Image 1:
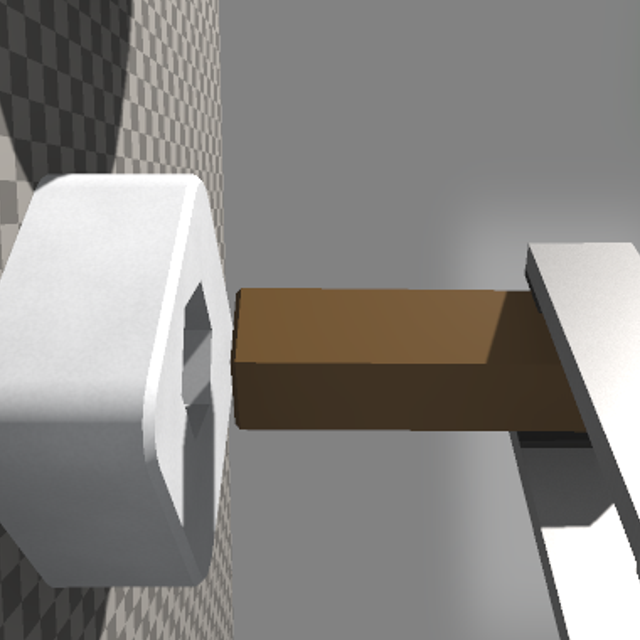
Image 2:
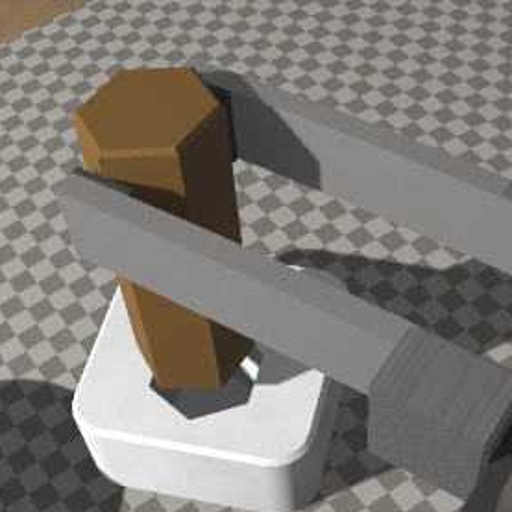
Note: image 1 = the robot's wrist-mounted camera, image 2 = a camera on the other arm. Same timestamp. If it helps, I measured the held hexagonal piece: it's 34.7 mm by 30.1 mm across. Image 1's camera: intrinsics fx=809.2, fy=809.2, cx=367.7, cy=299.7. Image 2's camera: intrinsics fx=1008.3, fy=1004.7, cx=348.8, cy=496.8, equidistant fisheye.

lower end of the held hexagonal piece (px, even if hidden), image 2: (196, 347)
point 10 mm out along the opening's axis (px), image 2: (201, 351)
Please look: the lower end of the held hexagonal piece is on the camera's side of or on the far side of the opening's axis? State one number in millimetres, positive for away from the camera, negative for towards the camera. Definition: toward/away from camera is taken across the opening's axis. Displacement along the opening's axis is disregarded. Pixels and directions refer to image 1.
2.5
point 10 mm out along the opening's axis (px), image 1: (243, 359)
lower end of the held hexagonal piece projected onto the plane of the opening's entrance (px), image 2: (200, 364)
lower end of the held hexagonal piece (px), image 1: (240, 355)
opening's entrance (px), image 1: (198, 359)
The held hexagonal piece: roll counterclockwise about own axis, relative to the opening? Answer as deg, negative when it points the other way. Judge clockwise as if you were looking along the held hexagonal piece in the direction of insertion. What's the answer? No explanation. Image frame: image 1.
-19
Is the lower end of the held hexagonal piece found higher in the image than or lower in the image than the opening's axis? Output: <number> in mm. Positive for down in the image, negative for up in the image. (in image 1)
-0.8
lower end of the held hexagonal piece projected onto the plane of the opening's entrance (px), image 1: (200, 355)
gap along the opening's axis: 8.9 mm
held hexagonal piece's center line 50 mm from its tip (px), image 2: (171, 232)
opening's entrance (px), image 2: (205, 370)
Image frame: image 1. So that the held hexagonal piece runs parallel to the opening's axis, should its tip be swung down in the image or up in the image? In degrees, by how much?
down, 1 deg
